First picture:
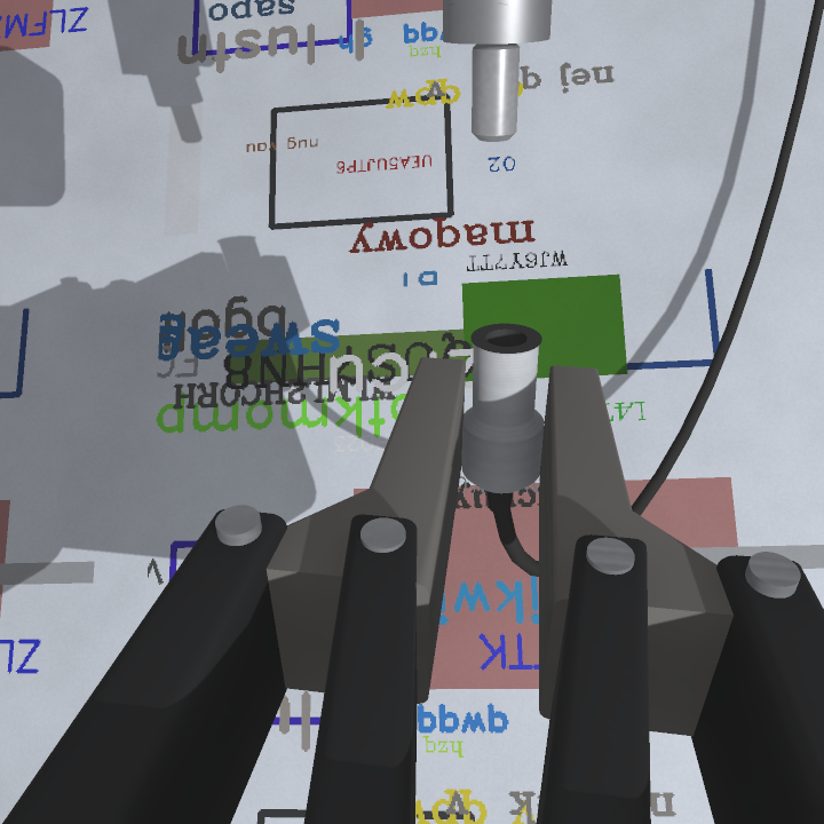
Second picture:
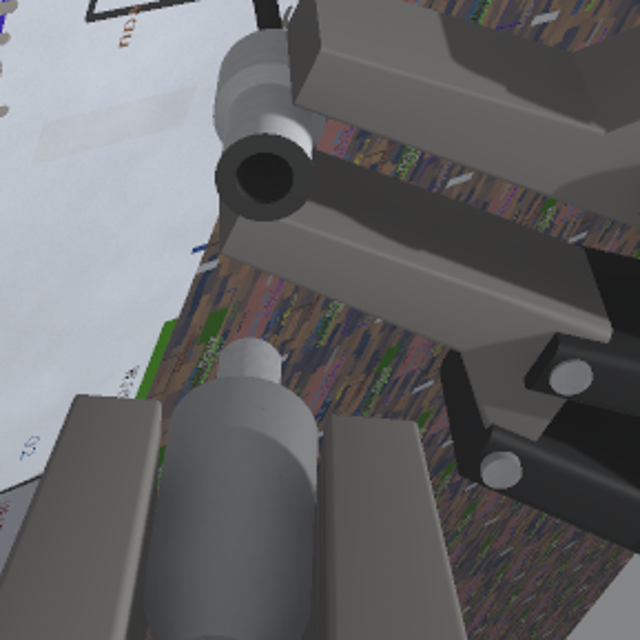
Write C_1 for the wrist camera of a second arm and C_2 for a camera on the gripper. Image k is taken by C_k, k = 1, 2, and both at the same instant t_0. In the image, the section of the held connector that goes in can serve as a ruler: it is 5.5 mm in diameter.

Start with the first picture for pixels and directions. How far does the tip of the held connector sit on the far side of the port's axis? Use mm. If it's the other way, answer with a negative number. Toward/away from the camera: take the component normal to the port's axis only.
-1.0
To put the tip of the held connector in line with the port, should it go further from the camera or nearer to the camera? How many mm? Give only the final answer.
1.0 mm further
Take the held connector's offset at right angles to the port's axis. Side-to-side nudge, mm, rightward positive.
2.5 mm
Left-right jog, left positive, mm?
-2.5 mm
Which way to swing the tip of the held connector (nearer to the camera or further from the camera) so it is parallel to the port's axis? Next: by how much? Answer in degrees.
1° further
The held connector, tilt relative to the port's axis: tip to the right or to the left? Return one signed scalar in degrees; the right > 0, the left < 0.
0
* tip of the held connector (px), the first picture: [493, 138]
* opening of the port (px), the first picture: [506, 338]
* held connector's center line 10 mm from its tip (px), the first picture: [496, 49]
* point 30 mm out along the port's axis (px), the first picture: [515, 114]
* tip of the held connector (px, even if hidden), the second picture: [250, 357]
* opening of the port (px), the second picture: [264, 178]
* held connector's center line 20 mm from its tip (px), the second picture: [235, 507]
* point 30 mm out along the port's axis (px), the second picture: [249, 350]
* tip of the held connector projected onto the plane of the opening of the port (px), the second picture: [263, 201]
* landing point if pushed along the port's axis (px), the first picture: [488, 340]
